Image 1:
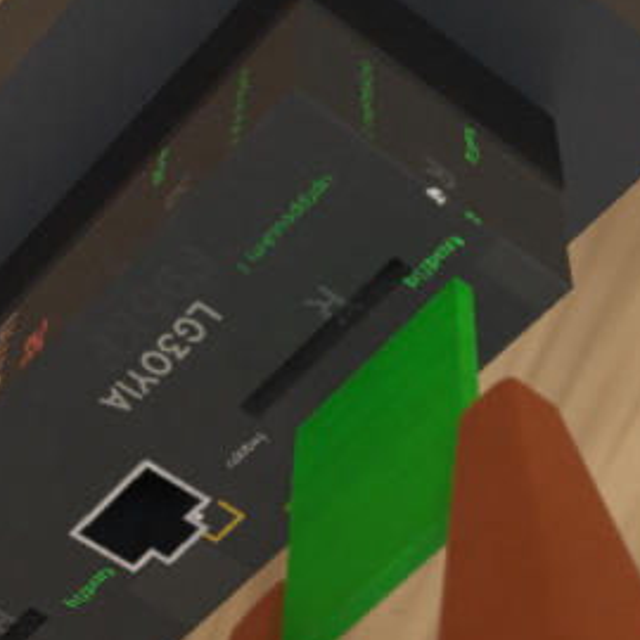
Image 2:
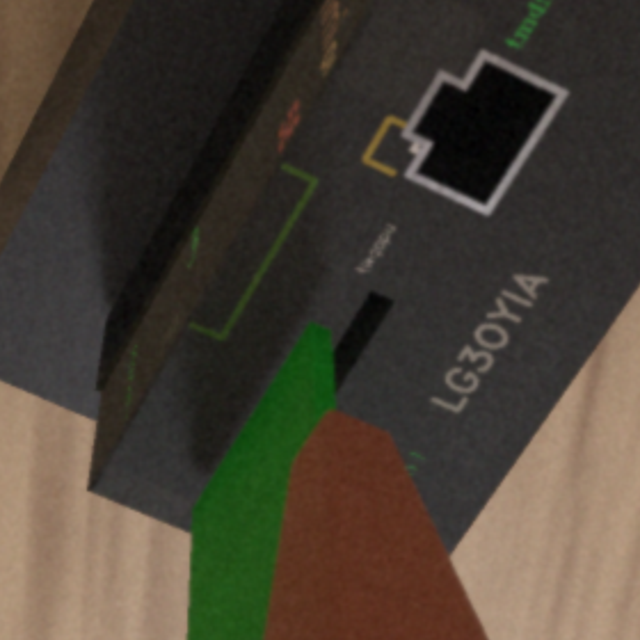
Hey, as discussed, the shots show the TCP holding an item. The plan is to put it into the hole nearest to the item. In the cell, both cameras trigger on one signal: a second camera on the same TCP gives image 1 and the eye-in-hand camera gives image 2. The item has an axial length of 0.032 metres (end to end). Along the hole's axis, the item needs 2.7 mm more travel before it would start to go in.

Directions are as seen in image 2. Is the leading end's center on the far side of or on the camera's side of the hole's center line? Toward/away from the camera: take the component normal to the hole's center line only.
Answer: Far side
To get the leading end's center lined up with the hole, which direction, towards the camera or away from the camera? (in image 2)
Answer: Towards
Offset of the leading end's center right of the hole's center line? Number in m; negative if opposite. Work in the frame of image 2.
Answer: -0.0057
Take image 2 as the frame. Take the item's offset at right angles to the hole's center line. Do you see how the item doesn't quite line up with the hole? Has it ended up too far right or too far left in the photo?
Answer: It's ended up too far left.
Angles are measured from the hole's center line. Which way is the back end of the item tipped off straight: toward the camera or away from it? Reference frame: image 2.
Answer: The back end is tipped away from the camera.
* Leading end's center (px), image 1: (382, 359)
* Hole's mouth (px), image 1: (323, 340)
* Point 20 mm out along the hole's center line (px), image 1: (317, 477)
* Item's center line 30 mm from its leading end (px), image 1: (380, 572)
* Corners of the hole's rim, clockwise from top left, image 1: (237, 407), (394, 256), (414, 270), (257, 419)
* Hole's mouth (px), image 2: (320, 395)
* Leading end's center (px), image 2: (259, 420)
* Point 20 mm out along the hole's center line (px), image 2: (325, 526)
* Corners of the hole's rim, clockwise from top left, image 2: (371, 289), (395, 301), (272, 494), (248, 484)
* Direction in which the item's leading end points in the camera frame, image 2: [0.00, -0.49, 0.87]
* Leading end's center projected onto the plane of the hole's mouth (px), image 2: (259, 404)
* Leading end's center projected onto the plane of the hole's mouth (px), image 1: (382, 342)
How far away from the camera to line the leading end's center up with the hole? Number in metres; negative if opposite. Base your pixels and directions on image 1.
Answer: -0.0001
